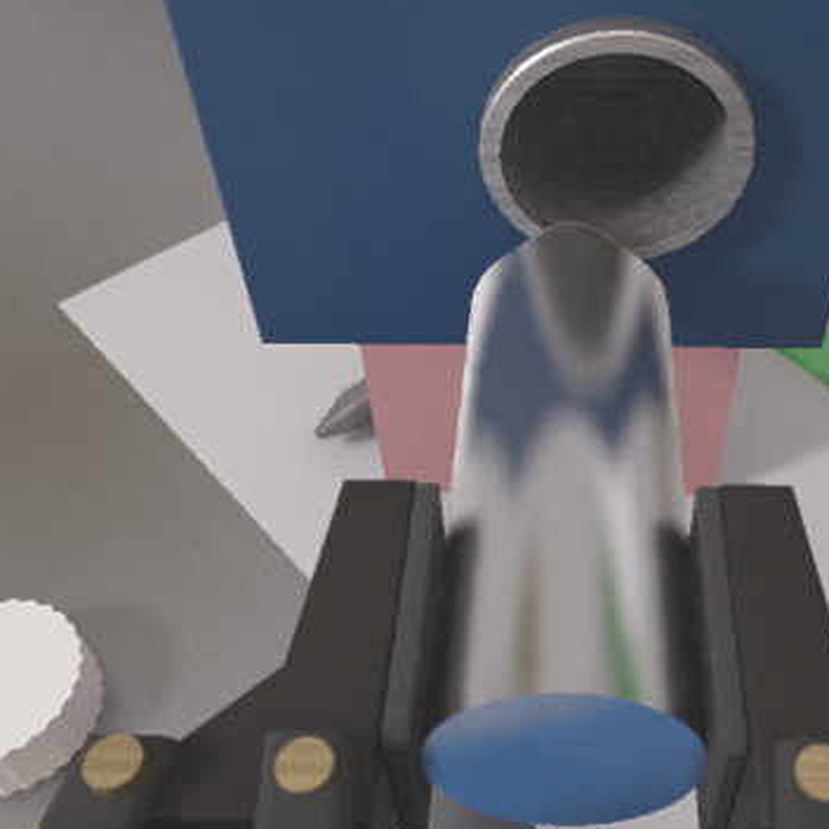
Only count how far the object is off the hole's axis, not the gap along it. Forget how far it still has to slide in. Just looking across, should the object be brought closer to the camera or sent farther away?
closer

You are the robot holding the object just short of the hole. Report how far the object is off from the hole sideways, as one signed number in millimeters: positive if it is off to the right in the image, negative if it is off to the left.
-6 mm

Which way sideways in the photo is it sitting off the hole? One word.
left

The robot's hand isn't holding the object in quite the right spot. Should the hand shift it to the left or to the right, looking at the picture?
It should shift it to the right.

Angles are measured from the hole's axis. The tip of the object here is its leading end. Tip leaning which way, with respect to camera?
Away from the camera.
